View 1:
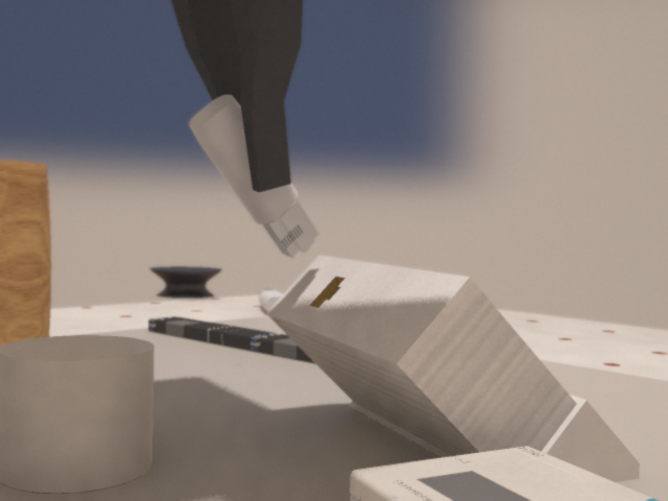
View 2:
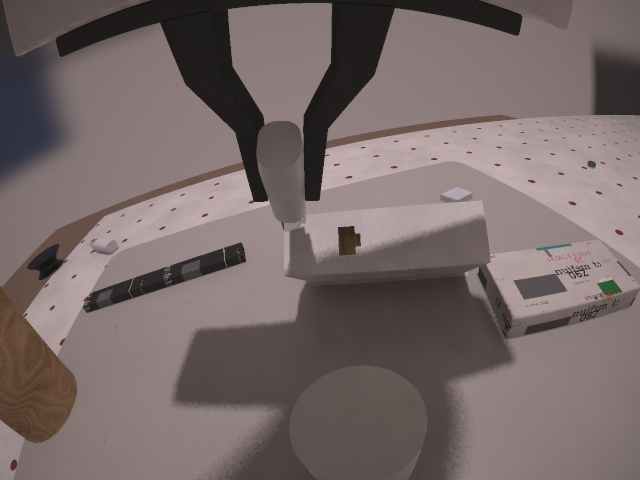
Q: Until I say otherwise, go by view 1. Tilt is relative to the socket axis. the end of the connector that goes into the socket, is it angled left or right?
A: left

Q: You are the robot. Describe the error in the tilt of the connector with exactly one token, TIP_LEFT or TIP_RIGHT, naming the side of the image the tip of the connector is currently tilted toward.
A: TIP_LEFT

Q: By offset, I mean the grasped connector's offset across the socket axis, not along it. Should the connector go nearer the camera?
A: Yes

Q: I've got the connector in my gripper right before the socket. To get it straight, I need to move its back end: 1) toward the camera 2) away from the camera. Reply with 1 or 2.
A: 2

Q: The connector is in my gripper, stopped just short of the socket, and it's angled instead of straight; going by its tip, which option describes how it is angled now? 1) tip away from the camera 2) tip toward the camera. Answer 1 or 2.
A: 1
